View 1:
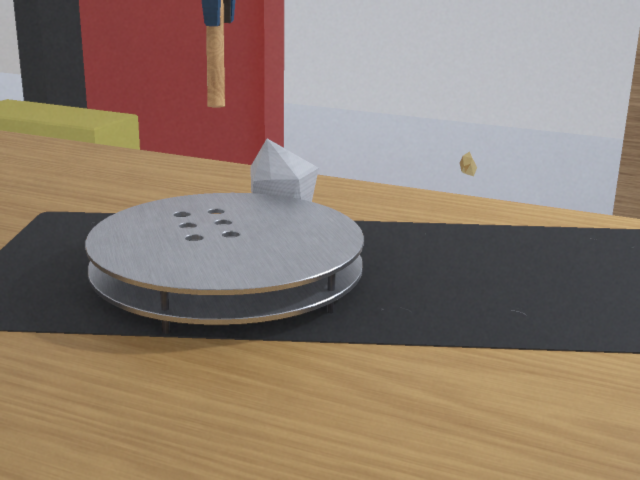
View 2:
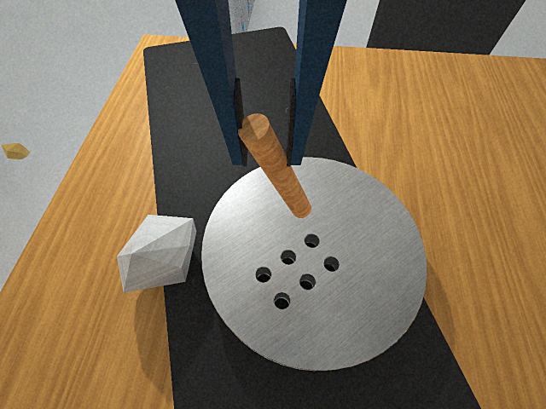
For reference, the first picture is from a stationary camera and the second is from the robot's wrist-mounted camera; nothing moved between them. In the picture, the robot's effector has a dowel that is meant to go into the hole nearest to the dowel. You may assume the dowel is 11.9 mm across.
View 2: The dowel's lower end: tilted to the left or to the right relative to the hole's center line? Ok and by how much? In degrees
16° right

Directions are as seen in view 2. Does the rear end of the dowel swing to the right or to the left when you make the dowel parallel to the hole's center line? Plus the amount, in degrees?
16° right

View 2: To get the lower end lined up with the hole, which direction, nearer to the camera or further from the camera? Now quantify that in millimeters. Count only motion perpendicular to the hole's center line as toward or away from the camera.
0.8 mm further

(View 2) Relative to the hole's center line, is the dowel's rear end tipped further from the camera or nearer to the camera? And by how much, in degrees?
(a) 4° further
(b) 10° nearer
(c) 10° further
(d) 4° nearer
b

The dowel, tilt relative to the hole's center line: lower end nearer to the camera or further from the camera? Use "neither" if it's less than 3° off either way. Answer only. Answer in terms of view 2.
Further
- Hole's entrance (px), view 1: [223, 222]
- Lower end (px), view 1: [216, 106]
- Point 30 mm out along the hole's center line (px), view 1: [222, 182]
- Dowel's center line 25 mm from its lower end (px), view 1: [215, 69]
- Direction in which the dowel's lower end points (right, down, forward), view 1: [0.01, 1.00, 0.04]
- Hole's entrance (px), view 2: [288, 256]
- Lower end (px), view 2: [301, 208]
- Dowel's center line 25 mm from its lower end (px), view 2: [291, 191]
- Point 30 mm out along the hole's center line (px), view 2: [290, 243]
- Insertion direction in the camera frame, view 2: [0.00, 0.50, 0.86]
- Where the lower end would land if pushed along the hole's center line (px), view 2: [293, 258]
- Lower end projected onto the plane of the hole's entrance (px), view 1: [219, 223]

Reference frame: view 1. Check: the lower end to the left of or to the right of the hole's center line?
Left

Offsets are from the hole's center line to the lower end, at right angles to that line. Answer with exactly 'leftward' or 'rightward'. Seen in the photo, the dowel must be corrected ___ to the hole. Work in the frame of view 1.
rightward
